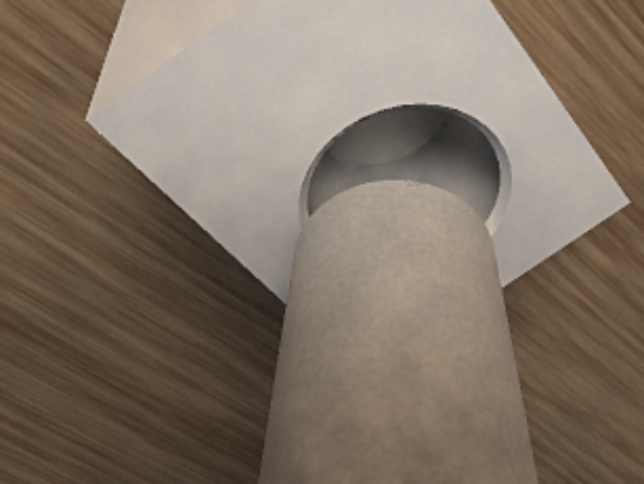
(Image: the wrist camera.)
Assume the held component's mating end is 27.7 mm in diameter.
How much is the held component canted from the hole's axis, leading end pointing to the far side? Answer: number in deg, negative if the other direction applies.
+3
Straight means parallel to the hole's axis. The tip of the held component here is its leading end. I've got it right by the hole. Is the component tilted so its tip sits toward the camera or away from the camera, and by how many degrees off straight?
Tip away from the camera, 3°
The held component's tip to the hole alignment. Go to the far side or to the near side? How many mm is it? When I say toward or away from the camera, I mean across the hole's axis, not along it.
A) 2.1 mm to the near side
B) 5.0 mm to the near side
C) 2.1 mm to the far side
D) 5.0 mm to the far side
B
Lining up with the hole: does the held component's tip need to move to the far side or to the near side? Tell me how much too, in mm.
near side, 5.0 mm
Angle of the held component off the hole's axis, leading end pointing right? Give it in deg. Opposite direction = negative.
+9
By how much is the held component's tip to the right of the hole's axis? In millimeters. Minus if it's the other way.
-4.1
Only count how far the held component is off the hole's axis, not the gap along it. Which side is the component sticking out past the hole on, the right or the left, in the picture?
left
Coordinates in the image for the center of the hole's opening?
[407, 198]
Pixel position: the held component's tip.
[394, 258]
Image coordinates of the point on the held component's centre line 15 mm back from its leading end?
[395, 344]
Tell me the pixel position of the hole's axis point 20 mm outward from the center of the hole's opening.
[440, 302]
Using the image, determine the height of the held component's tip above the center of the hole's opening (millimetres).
5.3 mm
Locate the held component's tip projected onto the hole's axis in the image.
[415, 222]
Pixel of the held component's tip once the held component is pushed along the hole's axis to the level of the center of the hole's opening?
[387, 233]
